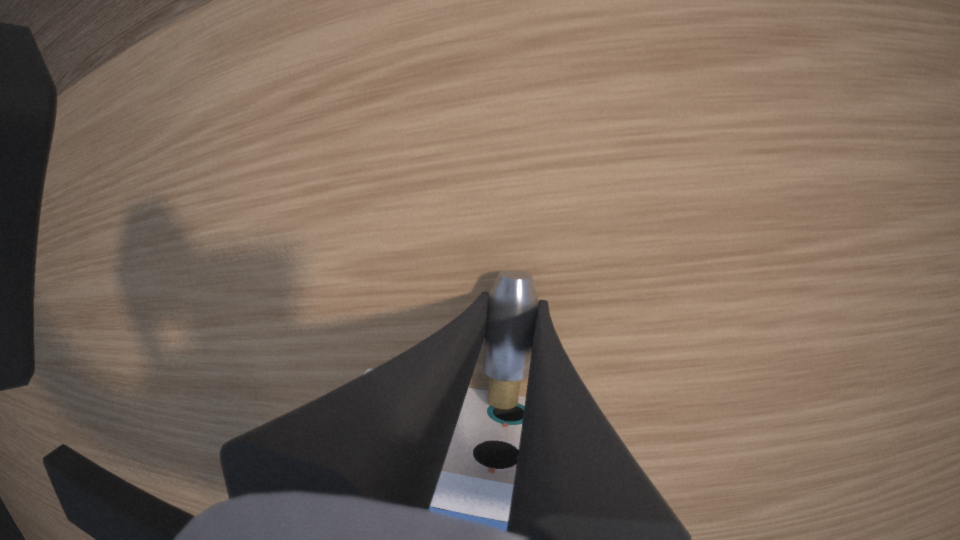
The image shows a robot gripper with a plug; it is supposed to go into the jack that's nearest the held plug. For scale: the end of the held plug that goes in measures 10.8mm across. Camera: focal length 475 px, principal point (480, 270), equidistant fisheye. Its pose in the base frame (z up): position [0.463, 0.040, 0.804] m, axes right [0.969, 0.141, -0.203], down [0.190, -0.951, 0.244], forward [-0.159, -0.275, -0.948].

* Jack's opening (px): (509, 412)
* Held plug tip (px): (502, 404)
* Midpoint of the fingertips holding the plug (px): (512, 316)
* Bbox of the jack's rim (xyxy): [492, 404, 525, 421]
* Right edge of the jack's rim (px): (525, 414)
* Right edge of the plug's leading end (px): (512, 406)
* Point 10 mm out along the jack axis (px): (512, 387)
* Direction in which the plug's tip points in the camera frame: [-0.07, 0.96, 0.26]
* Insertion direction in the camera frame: [-0.08, 0.96, 0.26]
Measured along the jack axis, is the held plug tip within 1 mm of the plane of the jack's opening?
Yes
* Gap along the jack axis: 0 mm
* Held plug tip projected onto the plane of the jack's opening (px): (502, 405)
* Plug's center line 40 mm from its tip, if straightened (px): (514, 298)
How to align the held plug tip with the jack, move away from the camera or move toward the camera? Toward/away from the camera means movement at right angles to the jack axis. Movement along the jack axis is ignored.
Toward
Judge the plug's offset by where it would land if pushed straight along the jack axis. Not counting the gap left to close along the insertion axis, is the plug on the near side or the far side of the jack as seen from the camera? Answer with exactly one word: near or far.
far
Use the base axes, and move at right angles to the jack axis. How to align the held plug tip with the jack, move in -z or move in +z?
+z
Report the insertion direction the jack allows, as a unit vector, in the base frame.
[0.06, -1.00, 0.00]
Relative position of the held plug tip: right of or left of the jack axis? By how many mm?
Left, 3 mm
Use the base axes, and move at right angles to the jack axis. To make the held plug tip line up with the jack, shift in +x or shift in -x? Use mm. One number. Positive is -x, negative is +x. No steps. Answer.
-3
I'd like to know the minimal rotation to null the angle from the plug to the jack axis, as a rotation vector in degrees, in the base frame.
[0, 0, 0]
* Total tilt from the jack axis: 0.5°
